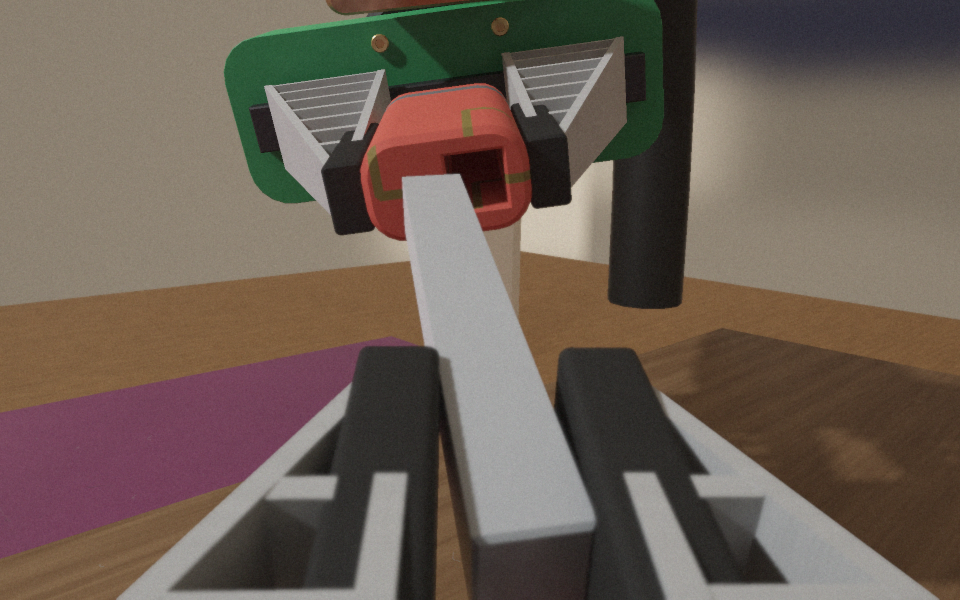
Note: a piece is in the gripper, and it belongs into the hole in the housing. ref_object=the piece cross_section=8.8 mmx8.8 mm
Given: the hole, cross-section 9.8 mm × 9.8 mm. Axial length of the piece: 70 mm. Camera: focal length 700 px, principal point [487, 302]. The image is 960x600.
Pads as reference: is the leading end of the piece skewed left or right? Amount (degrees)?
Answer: Left, 7 degrees
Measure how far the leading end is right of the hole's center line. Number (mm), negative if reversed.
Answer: -7
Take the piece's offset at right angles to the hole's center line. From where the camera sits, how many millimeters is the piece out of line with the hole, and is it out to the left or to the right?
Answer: 7 mm, to the left
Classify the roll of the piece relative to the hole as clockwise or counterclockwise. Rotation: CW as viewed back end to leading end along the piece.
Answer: Clockwise
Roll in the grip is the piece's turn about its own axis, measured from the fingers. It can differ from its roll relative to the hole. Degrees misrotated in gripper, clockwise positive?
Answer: -2°
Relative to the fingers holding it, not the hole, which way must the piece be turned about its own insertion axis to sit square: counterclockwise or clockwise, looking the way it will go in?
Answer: Clockwise
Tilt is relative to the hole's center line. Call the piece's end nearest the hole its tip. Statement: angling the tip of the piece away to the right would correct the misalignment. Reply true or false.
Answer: true
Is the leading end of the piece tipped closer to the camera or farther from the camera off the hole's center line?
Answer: Closer
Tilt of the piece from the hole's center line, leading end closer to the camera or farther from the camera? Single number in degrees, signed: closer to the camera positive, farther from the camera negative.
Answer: 5
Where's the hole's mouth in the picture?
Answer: [476, 181]
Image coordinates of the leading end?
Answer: [431, 201]
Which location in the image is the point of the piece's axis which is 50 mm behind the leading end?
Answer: [485, 399]
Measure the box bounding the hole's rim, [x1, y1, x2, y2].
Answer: [443, 148, 508, 212]
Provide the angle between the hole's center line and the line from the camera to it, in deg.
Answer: 16 degrees
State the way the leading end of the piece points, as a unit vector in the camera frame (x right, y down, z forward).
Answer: [-0.17, -0.50, 0.85]
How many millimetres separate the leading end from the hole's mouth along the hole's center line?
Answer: 10 mm
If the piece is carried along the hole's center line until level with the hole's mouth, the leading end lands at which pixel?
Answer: [433, 184]
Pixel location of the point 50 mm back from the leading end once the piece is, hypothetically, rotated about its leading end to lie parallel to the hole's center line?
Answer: [417, 365]
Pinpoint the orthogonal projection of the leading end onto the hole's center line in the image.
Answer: [478, 198]
